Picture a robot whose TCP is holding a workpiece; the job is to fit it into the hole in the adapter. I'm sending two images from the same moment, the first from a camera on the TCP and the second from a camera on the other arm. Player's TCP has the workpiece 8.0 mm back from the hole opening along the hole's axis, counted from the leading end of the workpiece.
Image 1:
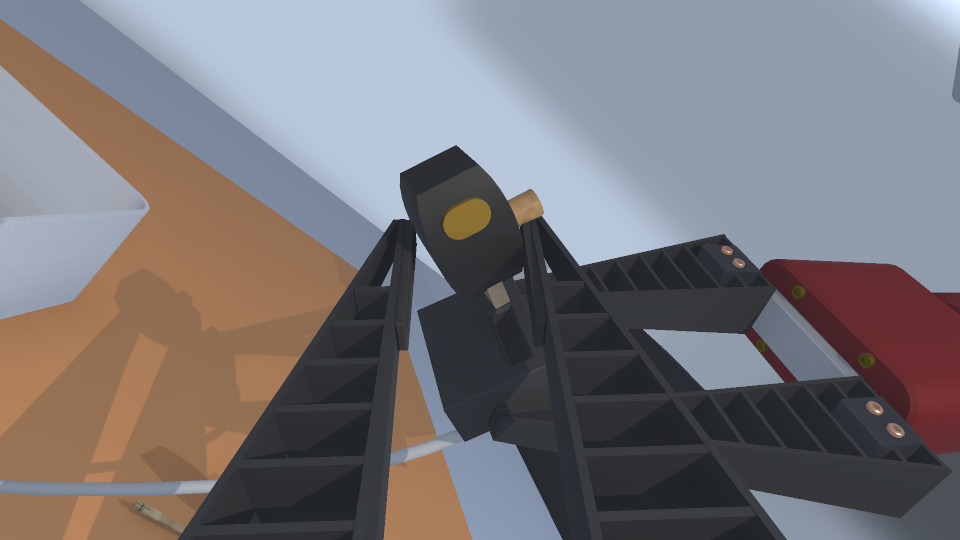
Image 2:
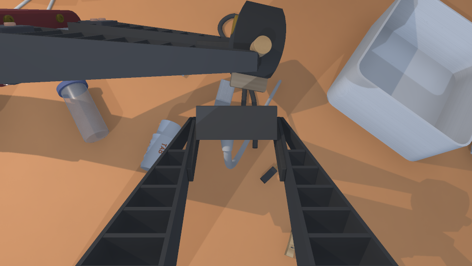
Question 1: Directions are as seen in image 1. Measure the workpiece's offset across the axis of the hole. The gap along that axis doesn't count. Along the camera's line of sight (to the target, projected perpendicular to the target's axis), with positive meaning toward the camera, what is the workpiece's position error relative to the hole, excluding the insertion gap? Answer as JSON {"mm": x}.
{"mm": -10}
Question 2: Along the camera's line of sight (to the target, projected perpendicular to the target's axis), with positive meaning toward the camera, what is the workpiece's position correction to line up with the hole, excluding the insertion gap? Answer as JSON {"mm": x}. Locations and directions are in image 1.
{"mm": 10}
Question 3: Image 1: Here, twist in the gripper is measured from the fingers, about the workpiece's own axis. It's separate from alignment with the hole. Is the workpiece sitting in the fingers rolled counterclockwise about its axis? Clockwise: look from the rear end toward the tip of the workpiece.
Yes
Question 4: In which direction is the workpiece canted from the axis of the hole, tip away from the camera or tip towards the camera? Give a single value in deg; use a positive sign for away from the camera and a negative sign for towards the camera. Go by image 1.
-9.7
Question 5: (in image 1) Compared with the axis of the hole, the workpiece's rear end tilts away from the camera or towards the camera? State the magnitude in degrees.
9.7° away
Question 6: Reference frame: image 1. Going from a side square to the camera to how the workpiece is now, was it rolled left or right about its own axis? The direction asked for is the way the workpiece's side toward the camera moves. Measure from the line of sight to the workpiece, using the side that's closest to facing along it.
Right
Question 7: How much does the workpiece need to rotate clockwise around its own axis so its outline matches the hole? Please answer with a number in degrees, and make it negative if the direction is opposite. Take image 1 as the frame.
8.3
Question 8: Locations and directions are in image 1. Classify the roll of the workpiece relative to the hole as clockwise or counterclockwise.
Counterclockwise
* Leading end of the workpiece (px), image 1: [491, 290]
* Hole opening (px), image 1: [509, 334]
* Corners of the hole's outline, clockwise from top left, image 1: [489, 315], [508, 306], [530, 355], [509, 364]
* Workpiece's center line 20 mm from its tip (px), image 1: [465, 230]
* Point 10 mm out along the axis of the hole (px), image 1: [498, 310]
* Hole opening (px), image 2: [227, 105]
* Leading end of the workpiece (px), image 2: [247, 89]
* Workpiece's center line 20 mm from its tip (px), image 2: [254, 48]
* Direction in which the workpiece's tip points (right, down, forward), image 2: [-0.17, 0.98, 0.07]
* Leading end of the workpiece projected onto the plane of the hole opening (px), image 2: [247, 105]
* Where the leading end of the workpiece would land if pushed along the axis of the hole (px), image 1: [500, 309]
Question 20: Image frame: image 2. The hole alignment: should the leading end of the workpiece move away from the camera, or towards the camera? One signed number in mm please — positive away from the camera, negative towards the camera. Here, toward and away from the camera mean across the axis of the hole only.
0
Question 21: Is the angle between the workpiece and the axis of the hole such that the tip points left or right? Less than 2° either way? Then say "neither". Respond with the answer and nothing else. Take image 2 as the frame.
Left
